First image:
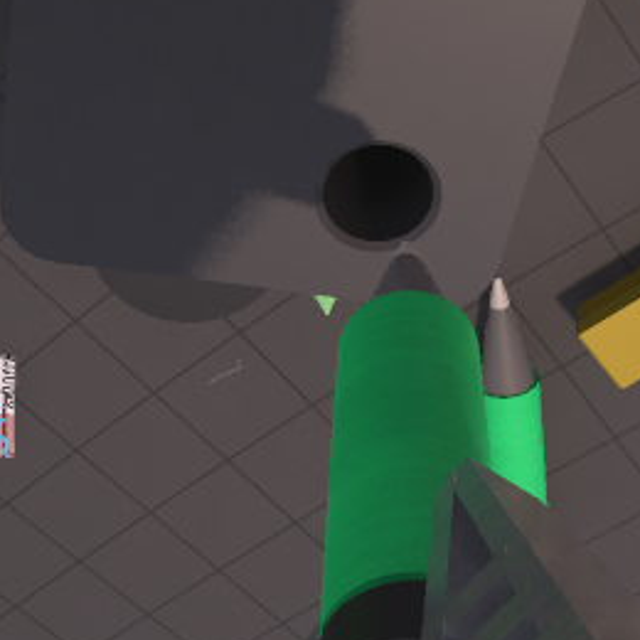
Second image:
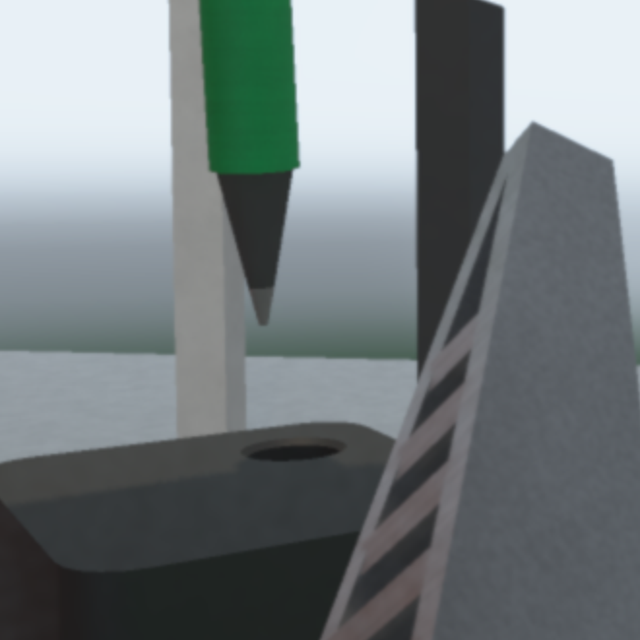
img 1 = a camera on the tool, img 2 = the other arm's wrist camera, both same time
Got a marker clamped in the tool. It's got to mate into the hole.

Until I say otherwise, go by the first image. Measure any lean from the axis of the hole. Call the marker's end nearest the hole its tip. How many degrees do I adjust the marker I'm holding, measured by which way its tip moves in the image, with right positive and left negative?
-2°
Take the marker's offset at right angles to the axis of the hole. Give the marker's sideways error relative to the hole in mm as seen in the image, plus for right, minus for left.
+3.4 mm
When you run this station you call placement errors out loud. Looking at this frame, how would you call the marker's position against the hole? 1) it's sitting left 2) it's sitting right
2
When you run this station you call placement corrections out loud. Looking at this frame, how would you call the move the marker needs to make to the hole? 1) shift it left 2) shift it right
1
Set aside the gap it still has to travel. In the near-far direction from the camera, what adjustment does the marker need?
Move it farther from the camera.
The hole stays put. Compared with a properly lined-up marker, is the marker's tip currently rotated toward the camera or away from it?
The tip is rotated 4° away from the camera.
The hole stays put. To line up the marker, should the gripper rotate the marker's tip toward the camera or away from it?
Rotate the tip 4° toward the camera.
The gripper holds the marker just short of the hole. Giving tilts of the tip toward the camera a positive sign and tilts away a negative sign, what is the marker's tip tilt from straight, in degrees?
-4°
